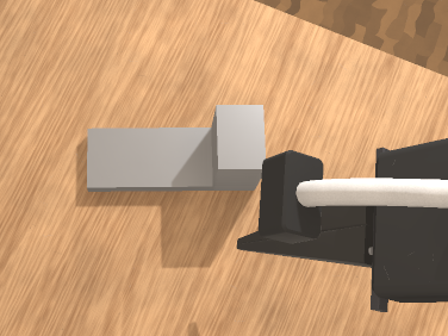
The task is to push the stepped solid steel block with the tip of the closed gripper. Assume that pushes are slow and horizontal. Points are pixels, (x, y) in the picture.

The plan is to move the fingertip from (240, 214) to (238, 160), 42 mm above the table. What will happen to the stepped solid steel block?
It slides, and turns counterclockwise by about 10° (seen from above).

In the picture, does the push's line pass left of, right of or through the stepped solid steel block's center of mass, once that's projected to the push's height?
Right of it

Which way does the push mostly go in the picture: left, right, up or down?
up
